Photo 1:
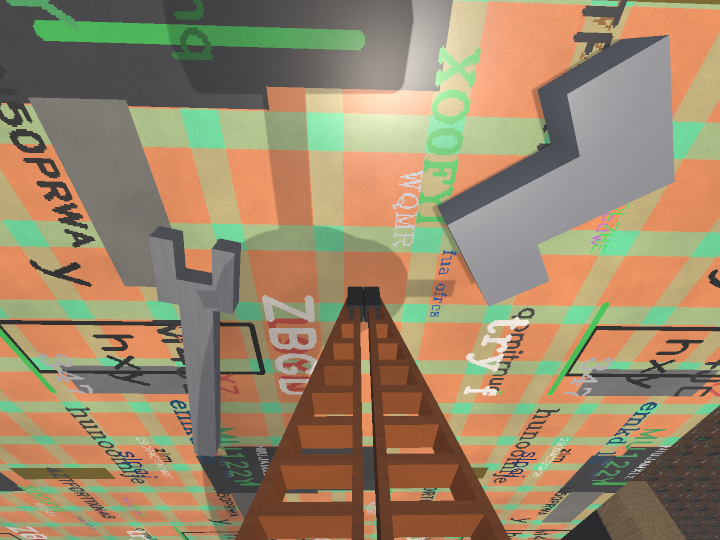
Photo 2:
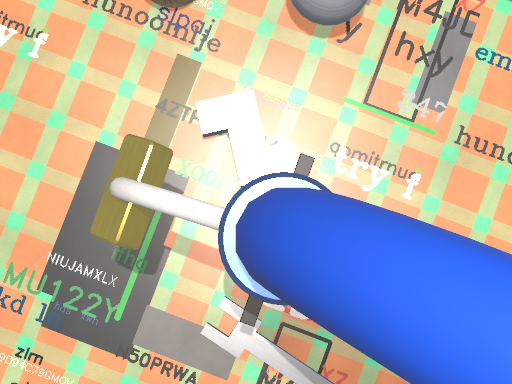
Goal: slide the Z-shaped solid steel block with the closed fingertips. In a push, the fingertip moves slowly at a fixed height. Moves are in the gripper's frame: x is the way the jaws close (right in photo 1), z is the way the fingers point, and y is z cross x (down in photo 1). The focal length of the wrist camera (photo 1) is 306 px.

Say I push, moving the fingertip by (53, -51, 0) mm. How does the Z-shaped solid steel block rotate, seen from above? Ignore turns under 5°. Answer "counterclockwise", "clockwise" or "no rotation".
clockwise

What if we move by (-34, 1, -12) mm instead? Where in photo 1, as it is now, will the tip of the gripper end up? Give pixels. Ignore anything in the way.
(287, 313)

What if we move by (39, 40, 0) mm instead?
(433, 351)

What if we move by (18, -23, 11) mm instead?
(403, 241)

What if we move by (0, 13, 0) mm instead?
(363, 313)
